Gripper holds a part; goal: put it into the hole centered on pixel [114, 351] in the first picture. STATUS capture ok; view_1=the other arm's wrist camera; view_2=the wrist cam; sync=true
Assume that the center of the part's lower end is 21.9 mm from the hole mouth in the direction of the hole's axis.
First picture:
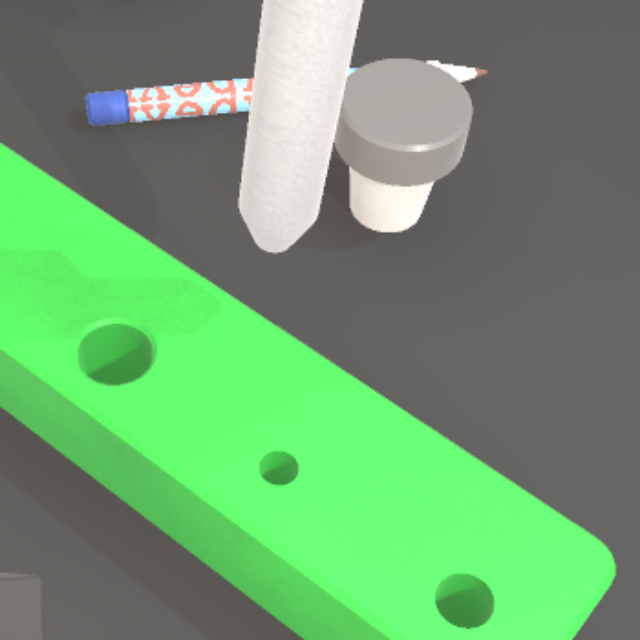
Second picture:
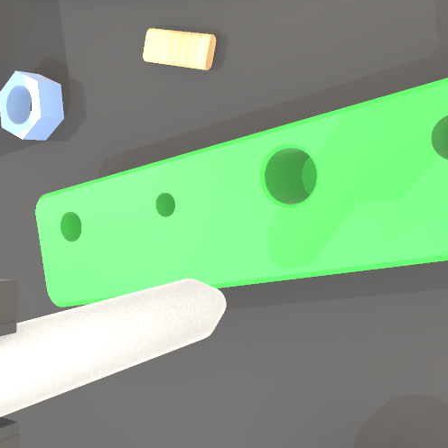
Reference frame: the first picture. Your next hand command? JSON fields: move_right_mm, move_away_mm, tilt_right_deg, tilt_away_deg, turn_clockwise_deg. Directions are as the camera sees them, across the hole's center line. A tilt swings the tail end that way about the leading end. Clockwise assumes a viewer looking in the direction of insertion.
{"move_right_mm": -32.9, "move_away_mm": -11.7, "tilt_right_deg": -3, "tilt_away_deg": 1, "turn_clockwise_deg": 0}
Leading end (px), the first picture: (273, 238)
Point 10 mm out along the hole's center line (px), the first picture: (111, 321)
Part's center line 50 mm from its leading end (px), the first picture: (307, 34)
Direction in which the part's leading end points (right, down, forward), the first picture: [-0.09, 0.53, 0.84]
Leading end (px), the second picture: (214, 302)
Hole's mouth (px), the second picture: (288, 176)
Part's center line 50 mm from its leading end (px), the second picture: (74, 347)
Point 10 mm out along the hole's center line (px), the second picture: (271, 176)
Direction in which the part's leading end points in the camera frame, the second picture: [0.67, -0.07, 0.74]
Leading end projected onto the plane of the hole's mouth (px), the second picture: (255, 290)
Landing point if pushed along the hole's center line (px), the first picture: (268, 306)
